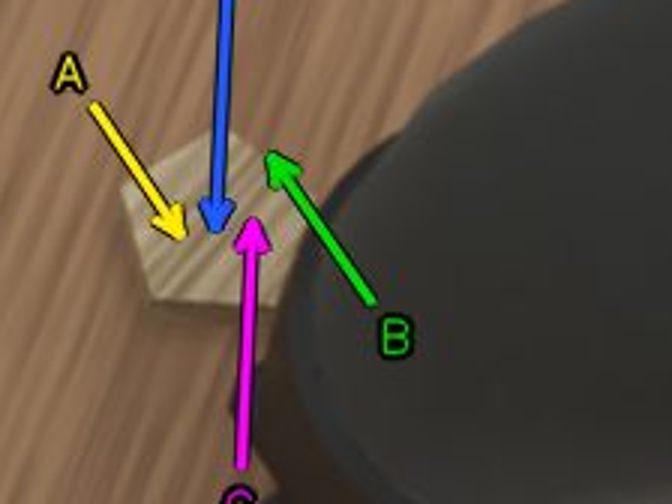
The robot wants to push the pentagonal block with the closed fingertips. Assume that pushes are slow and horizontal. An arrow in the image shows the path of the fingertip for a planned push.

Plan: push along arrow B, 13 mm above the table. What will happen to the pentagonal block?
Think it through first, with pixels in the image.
The push goes from (371, 301) to (272, 157).
In the image, it goes mostly up.
The center of mass is at (214, 234). Projected to the push's height, it's at (215, 229).
The push's line passes right of the center of mass.
Pushing up, right of the center of mass, turns it counterclockwise.
Answer: It slides, and turns counterclockwise by about 40° (seen from above).
